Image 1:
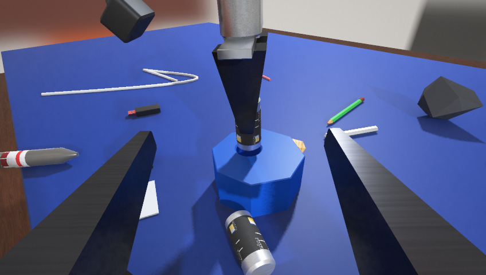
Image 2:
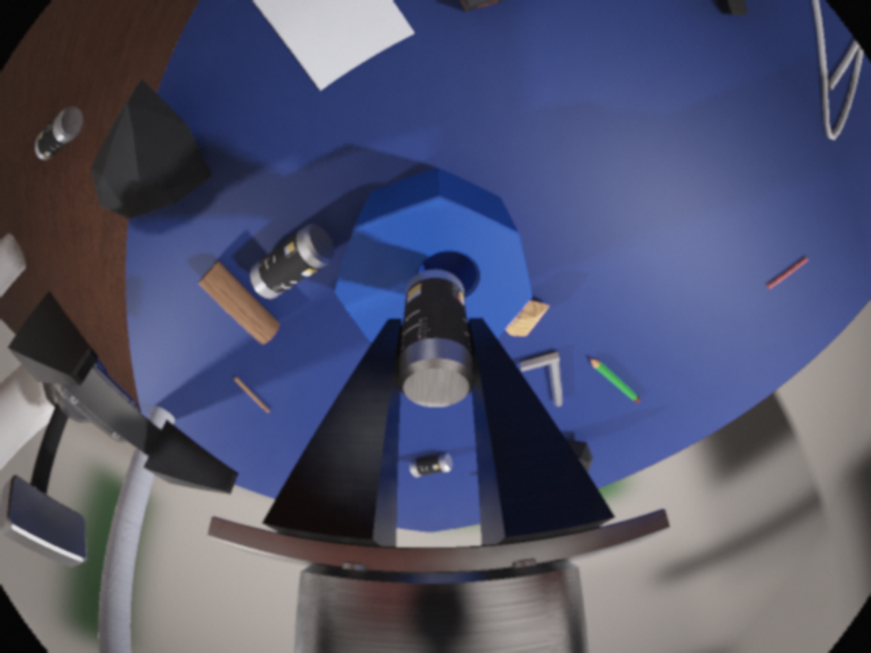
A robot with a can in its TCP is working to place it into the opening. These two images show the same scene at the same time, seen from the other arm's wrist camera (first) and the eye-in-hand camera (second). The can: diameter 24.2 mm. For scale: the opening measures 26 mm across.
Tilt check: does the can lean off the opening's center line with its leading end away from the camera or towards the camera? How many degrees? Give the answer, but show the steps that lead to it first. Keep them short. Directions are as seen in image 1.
If it were straight, the can would be seen about 55° from end-on
It's seen about 55° from end-on
Its tail end leans 55 - 55 = 0°
Answer: 0°

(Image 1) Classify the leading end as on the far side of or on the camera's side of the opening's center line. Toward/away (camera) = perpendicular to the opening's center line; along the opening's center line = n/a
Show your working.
Image 1: leading end at (249, 144), opening at (248, 147)
Image 2: leading end at (434, 291), opening at (448, 277)
Let g be the gap along the axis, d the offset away from image 1's camera, and s the offset to the right in image 1
s ≈ 0.7 mm
In image 1 it looks 3.0 mm out along the axis: 0.81 g + 0.58 d = 3.0
In image 2 it looks -6.0 mm across the axis (right is positive): 1.0 d + 0.02 s = -6.0
Solving: g = 8.0 mm, d = -6.0 mm
Answer: camera's side
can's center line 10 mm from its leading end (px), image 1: (248, 136)
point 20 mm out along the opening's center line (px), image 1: (248, 131)
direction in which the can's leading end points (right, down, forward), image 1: [0.06, 0.84, 0.54]
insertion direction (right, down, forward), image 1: [0.02, 0.84, 0.55]
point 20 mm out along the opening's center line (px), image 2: (450, 307)
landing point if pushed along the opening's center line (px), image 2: (434, 280)
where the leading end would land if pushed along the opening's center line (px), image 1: (249, 151)

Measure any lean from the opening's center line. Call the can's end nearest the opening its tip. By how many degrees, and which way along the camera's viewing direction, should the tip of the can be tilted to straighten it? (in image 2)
2° toward the camera
